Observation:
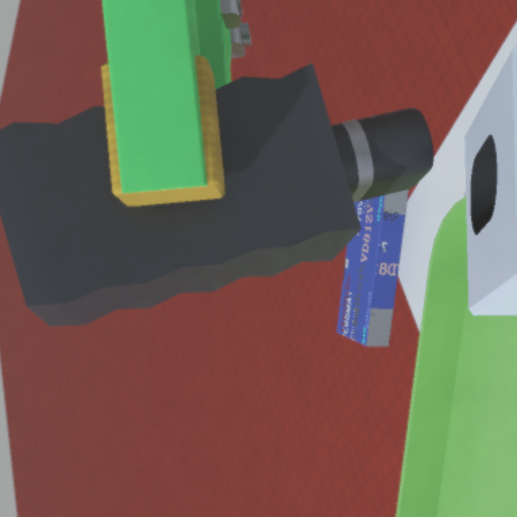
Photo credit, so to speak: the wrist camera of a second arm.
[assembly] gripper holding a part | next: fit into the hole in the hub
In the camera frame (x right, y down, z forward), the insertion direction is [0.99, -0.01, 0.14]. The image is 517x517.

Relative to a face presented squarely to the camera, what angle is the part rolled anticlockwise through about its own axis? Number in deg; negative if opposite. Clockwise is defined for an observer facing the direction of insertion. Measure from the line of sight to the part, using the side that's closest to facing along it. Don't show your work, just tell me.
12
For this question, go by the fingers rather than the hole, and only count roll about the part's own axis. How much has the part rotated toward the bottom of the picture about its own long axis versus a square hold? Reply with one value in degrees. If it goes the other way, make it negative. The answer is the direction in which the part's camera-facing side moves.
3
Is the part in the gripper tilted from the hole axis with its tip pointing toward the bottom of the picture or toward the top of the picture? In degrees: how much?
Up, 13°
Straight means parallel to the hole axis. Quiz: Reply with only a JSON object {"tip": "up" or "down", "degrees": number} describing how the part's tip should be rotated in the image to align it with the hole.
{"tip": "down", "degrees": 13}
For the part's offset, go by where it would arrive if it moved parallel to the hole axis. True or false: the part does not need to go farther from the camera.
True
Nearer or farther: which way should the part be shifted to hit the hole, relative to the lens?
Nearer
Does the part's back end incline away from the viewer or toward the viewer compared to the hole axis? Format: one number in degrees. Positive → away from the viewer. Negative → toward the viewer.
-11
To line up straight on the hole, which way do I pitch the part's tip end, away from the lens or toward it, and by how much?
Toward the lens, 11°
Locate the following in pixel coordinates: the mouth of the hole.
(482, 186)
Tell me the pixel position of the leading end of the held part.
(414, 149)
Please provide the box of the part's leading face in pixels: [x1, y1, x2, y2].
[397, 109, 433, 185]
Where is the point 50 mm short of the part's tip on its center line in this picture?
(115, 218)
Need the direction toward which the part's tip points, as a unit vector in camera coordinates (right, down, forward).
[0.92, -0.27, 0.28]
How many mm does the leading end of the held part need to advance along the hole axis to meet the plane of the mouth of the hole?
11 mm
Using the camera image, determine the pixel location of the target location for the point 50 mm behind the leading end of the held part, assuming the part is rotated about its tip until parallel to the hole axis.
(108, 143)
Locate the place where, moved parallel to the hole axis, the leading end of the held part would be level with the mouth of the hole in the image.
(478, 150)
